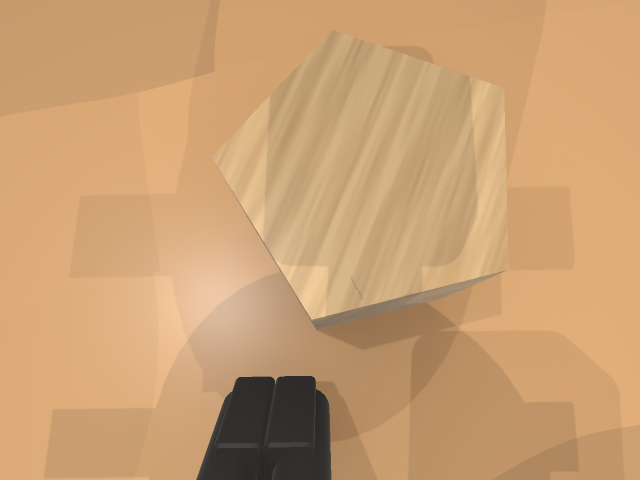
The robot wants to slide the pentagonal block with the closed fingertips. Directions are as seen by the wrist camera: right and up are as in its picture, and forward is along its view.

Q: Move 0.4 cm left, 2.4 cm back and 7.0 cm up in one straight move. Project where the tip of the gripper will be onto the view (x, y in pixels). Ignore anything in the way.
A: [236, 39]

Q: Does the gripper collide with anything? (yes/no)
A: yes

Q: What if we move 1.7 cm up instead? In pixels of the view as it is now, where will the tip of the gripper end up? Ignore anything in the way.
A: [278, 346]
